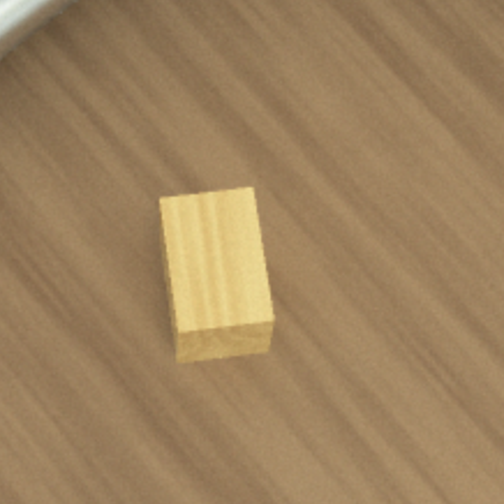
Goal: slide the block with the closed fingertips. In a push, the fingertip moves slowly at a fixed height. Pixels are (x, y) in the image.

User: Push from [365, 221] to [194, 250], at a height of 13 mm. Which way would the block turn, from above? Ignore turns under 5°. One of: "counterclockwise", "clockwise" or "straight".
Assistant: counterclockwise

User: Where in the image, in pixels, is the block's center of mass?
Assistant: [214, 276]

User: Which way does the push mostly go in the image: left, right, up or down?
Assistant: left
